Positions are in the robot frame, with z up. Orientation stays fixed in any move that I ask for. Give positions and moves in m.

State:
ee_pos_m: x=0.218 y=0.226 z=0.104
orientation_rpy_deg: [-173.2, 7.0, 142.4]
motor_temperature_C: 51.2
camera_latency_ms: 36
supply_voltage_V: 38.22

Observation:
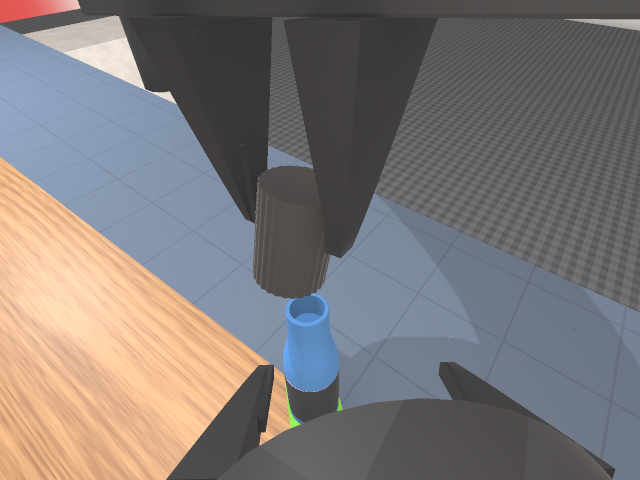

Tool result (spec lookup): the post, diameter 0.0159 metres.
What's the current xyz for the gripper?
x=0.218 y=0.226 z=0.104
